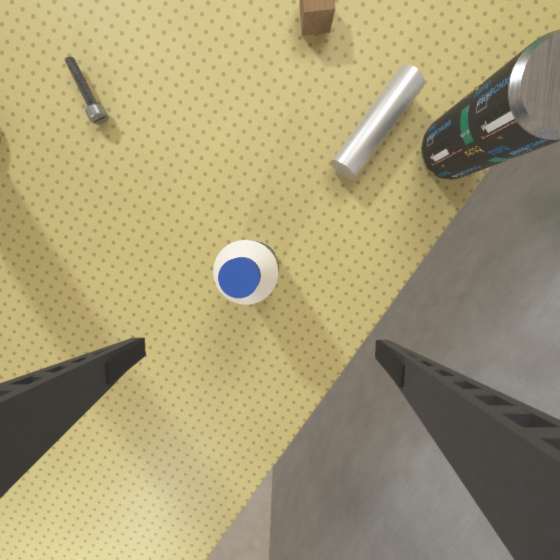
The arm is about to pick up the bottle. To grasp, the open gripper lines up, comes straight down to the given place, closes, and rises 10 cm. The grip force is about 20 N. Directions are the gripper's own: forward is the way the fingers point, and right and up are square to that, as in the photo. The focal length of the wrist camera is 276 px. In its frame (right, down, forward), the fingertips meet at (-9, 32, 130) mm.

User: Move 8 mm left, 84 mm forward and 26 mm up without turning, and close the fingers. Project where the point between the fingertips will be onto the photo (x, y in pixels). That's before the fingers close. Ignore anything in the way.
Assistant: (258, 273)

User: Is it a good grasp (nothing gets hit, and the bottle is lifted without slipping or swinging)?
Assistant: Yes.

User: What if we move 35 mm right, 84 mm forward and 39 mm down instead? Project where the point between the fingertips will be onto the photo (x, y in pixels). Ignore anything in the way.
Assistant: (313, 356)

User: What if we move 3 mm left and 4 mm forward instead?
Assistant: (255, 344)

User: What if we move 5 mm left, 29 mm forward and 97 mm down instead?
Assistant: (256, 479)

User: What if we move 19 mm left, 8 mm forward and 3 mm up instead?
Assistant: (223, 334)
